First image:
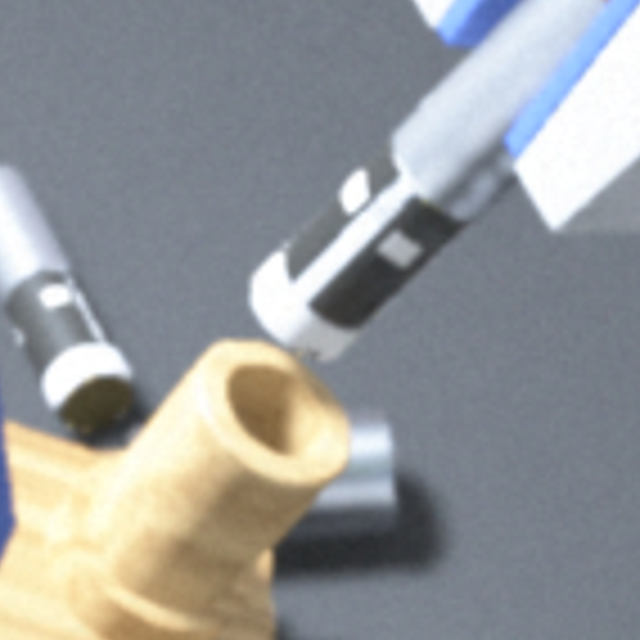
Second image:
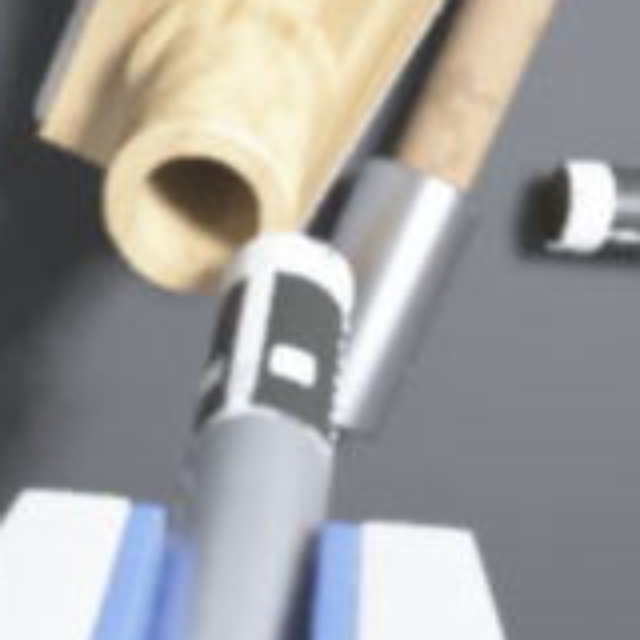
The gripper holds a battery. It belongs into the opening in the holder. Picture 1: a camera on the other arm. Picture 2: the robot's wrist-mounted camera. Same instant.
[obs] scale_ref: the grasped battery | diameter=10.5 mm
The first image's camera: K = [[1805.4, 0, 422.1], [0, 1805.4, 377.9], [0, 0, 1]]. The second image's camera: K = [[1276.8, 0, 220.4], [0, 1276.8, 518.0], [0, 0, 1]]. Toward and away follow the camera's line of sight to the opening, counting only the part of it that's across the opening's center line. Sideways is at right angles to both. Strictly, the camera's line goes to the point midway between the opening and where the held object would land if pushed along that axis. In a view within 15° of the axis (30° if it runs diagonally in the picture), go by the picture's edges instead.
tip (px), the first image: (295, 317)
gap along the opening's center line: 3.3 mm
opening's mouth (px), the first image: (277, 409)
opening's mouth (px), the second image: (197, 213)
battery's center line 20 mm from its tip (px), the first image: (433, 180)
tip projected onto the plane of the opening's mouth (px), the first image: (277, 339)
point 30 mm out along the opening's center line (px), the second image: (137, 435)
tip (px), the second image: (288, 283)
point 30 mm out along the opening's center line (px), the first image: (466, 191)
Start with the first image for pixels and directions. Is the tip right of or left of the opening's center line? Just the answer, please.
left
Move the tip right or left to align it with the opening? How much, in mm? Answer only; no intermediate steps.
right, 4.2 mm
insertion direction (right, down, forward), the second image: [0.12, -0.67, 0.74]
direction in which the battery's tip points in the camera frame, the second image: [0.14, -0.75, 0.65]
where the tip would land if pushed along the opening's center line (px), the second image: (291, 263)
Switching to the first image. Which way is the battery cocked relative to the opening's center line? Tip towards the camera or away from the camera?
towards
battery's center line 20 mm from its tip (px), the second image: (260, 454)
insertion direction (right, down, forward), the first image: [-0.56, 0.60, 0.58]
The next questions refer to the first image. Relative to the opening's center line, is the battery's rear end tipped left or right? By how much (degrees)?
right, 4 degrees
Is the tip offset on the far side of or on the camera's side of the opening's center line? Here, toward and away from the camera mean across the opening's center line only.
far side
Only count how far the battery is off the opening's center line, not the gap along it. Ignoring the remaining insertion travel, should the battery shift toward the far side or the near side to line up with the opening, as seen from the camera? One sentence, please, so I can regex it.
It should shift toward the near side.
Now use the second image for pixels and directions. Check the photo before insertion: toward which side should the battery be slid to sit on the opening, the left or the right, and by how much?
The left, 8.6 mm
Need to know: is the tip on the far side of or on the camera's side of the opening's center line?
far side
